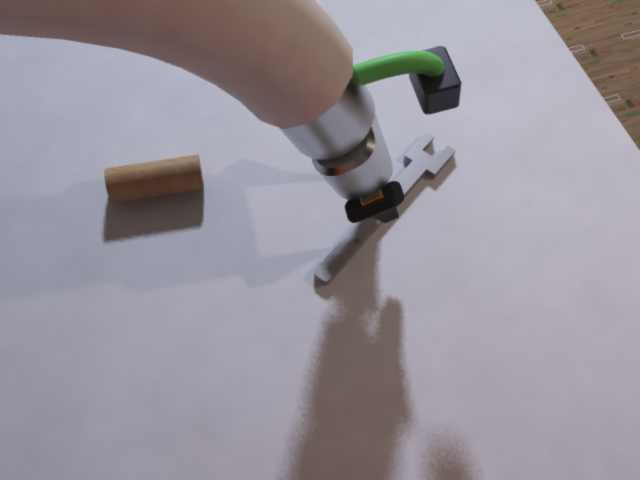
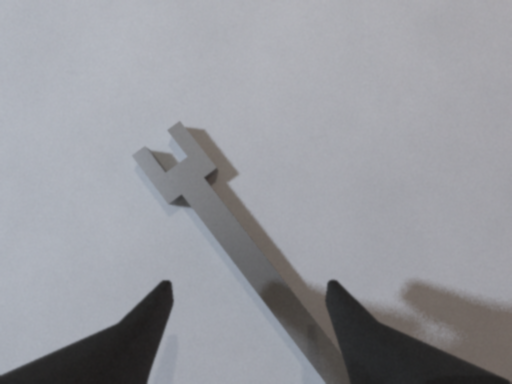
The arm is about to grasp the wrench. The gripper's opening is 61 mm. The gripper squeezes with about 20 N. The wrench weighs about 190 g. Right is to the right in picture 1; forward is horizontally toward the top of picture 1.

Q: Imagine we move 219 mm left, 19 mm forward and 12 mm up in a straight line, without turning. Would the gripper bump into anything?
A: No
